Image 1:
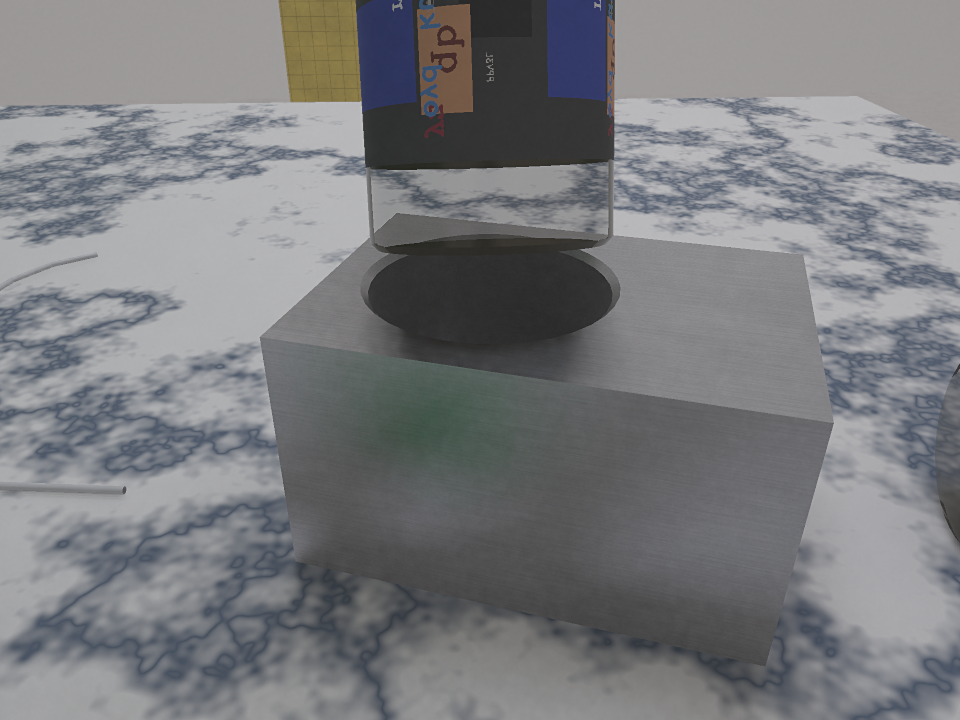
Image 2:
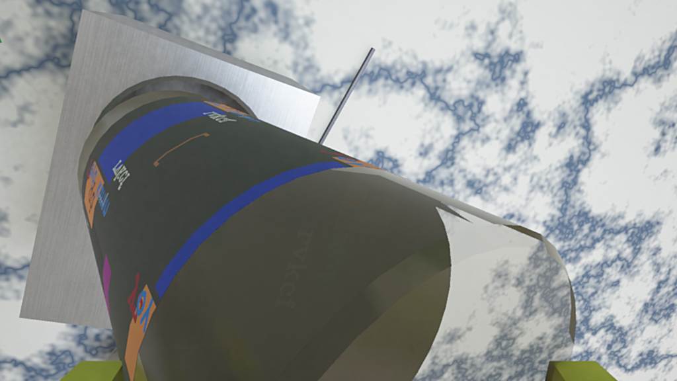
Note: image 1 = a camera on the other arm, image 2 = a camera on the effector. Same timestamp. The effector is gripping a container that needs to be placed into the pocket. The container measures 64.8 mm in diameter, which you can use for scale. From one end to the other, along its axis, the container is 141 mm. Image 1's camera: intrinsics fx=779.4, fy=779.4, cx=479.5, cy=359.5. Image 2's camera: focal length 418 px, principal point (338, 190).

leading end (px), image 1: (491, 245)
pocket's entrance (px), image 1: (490, 281)
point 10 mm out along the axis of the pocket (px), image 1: (490, 248)
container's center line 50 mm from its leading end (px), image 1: (486, 48)
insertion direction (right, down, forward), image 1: [0.00, 0.86, 0.51]
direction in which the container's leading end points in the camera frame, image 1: [0.03, 0.98, 0.21]
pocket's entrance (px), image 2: (185, 164)
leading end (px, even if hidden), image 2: (174, 173)
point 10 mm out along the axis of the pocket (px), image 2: (183, 171)
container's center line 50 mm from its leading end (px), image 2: (215, 218)
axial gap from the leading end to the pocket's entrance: 12 mm
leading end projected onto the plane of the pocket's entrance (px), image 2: (176, 165)
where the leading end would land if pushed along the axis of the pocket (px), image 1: (491, 286)
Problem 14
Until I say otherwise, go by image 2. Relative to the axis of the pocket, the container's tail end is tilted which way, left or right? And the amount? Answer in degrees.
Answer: right, 17°
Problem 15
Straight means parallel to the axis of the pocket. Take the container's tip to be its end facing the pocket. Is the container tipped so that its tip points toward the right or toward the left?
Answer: Its tip points toward the left.
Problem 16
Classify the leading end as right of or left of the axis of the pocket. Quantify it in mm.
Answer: left, 3 mm
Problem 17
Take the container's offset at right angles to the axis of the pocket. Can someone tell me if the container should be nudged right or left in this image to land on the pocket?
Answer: It should be nudged right.
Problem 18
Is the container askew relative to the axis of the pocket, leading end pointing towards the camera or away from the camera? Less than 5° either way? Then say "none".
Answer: away
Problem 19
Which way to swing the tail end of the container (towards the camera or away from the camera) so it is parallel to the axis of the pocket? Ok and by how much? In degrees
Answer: away, 6°
